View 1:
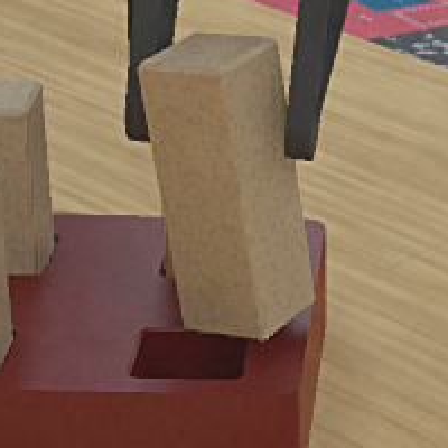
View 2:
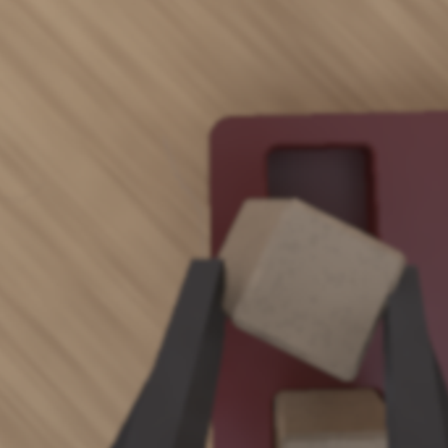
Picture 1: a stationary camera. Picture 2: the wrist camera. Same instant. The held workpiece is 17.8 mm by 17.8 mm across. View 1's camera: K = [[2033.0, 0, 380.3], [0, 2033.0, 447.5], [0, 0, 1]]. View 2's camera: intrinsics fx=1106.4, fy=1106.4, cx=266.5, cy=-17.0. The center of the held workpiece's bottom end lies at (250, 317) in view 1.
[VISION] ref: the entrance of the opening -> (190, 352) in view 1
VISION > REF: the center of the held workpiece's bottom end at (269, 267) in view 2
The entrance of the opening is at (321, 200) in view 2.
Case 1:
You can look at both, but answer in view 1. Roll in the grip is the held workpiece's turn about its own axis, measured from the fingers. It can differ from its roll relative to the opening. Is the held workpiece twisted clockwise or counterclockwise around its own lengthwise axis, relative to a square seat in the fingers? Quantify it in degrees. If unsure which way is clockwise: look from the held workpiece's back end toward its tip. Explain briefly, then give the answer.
Across its tip, its midline runs from (214, 311) to (288, 322)
Square in the fingers, that would run from (207, 320) to (294, 314)
So it's rolled about 25° clockwise
=> clockwise, 25°
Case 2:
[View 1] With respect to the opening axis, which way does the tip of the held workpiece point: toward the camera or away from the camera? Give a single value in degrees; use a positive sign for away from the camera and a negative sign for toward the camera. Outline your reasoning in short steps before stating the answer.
If it were straight, the held workpiece would be seen about 65° from end-on
It's seen about 66° from end-on
Its back end leans 66 - 65 = 1° away from the camera, so its tip points toward the camera
=> -1
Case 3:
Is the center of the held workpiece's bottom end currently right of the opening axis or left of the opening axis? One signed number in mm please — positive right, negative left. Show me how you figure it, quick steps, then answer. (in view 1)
Tip at (250, 317), opening at (190, 352)
Gap along the axis ≈ 1.8 mm
Pushed straight in, it lands at (251, 325)
Its miss has a component of 61.6 px right
Scale that way ≈ 5.67 px/mm
Offset = 61.6 / 5.67 = 10.9 mm
=> +10.9
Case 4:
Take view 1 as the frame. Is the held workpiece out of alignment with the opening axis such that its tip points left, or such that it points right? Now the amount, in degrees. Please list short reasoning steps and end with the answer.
Tip at (250, 317)
30 mm back along its center line: (224, 159)
If it were straight, that would be at (246, 158)
The difference has a component of 21.1 px left
At about 5.84 px/mm, that's 21.1 / 5.84 = 3.6 mm
Its back end leans asin(3.6 / 30) = 7° that way, so its tip points right
=> right, 7°
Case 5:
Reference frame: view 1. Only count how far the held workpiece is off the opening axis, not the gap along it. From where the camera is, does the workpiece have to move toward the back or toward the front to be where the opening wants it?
front
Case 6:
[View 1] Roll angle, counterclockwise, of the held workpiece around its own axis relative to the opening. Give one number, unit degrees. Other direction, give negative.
-28
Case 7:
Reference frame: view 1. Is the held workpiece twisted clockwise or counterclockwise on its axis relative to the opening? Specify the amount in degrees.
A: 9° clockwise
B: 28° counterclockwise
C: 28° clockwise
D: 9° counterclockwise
C
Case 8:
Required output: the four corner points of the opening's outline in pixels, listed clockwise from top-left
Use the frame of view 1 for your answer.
(143, 327), (250, 330), (239, 378), (128, 376)
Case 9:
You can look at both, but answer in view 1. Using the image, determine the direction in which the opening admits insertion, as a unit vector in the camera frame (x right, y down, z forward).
[0.00, 0.87, 0.48]
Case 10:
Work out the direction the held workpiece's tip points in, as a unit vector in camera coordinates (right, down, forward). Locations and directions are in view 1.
[0.12, 0.87, 0.48]
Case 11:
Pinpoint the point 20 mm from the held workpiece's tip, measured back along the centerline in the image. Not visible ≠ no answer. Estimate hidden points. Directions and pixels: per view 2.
(287, 274)
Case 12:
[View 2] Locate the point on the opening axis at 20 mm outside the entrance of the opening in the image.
(329, 200)
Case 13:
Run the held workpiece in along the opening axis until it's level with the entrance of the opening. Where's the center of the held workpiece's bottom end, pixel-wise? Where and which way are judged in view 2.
(269, 266)
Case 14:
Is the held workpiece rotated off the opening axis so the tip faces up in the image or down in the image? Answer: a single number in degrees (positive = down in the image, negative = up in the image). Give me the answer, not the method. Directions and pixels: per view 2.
0
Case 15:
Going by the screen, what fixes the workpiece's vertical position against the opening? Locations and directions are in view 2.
Bring it higher
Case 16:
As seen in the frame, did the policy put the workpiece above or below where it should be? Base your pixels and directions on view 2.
Below
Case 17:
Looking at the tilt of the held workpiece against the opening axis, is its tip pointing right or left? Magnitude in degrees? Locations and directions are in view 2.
left, 7°
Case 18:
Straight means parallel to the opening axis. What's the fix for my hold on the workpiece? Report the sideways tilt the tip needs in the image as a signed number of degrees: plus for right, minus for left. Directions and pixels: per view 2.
7°
